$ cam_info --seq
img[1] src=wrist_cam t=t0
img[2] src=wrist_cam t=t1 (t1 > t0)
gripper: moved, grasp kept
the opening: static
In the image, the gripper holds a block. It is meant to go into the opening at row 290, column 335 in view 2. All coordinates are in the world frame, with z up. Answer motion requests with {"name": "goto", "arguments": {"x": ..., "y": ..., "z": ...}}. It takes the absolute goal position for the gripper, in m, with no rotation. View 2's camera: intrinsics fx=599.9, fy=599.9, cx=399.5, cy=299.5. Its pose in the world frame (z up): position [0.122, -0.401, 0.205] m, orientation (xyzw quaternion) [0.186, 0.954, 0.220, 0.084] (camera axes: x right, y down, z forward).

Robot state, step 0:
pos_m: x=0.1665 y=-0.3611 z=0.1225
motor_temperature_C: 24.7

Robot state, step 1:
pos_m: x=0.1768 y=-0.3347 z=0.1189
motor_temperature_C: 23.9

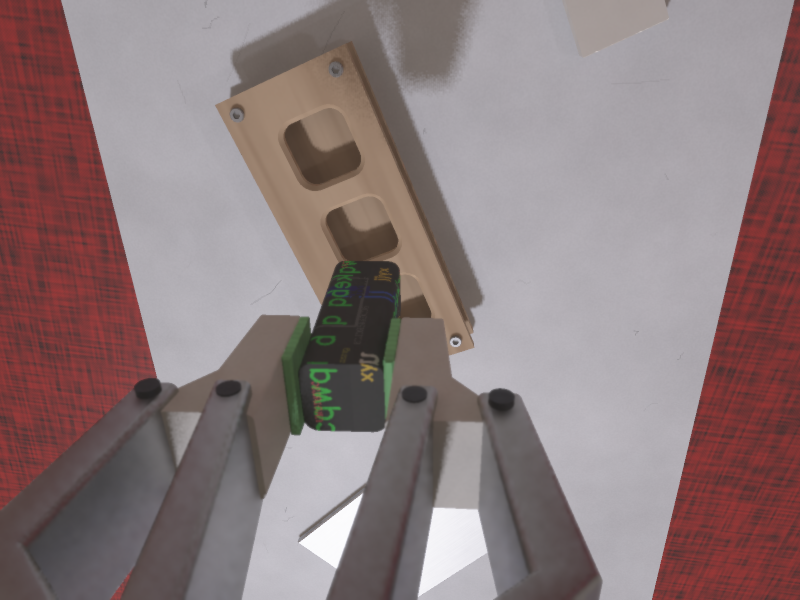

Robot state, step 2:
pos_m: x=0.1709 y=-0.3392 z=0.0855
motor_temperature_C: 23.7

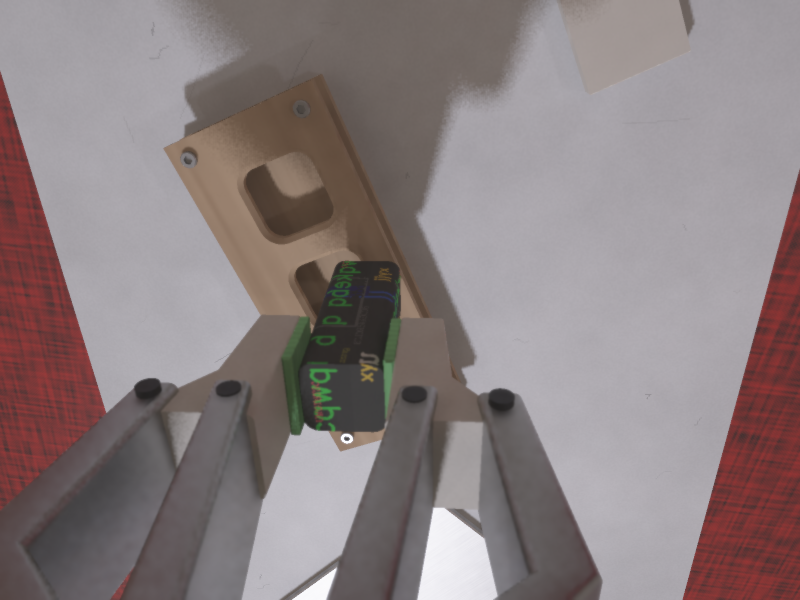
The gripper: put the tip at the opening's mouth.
{"name": "goto", "arguments": {"x": 0.1835, "y": -0.3388, "z": 0.0761}}
